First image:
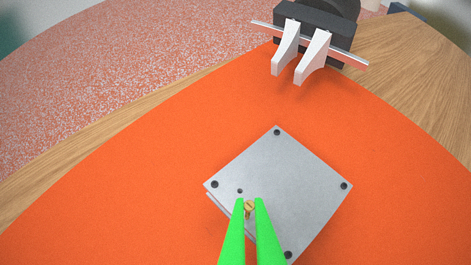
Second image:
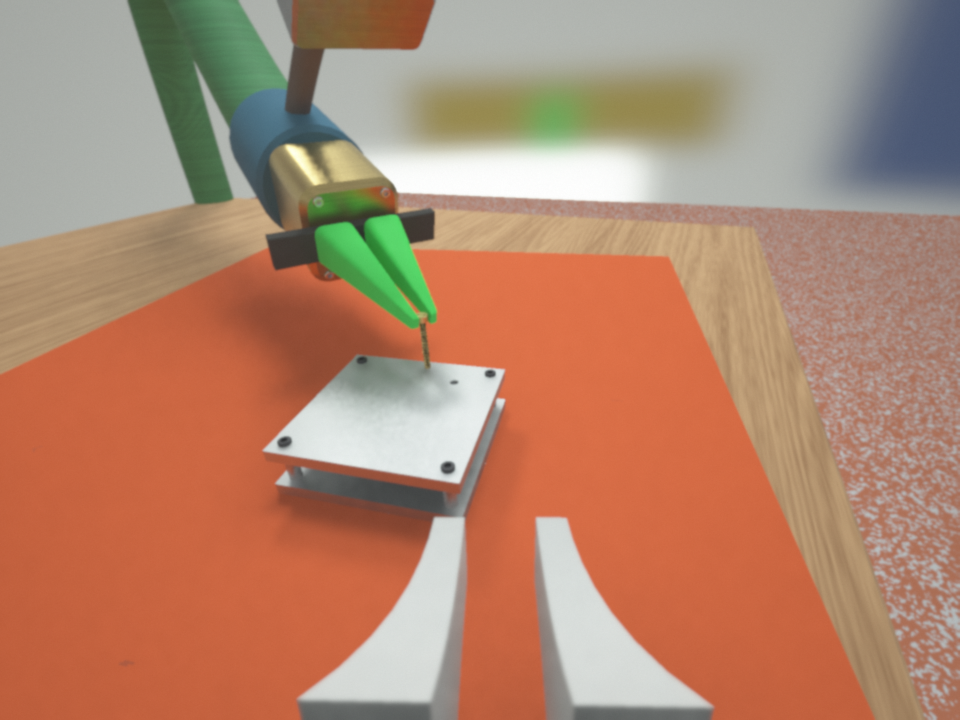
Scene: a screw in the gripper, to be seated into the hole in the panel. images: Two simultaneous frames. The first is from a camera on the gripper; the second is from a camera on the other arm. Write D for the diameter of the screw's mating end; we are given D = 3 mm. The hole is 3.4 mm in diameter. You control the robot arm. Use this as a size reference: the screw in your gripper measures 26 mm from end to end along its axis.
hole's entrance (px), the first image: (240, 190)
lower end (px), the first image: (246, 217)
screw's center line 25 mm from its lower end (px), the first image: (249, 205)
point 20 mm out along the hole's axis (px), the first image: (240, 177)
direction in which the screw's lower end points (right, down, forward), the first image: [0.00, 0.59, 0.81]
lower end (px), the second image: (427, 367)
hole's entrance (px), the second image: (454, 382)
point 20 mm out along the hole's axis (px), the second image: (450, 341)
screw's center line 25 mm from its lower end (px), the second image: (421, 317)
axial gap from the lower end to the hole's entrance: 0.2 mm
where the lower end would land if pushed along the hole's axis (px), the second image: (427, 367)
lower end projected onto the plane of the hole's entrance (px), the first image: (246, 217)

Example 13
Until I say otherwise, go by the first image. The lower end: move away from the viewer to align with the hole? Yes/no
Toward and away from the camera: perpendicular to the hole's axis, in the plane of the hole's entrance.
yes

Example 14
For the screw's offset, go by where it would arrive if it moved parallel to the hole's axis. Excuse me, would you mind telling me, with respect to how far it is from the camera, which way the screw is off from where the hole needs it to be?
Too near the camera

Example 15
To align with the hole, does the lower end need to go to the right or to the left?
left

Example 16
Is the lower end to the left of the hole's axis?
no

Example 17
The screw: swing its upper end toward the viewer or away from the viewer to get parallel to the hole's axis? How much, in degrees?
away, 1°
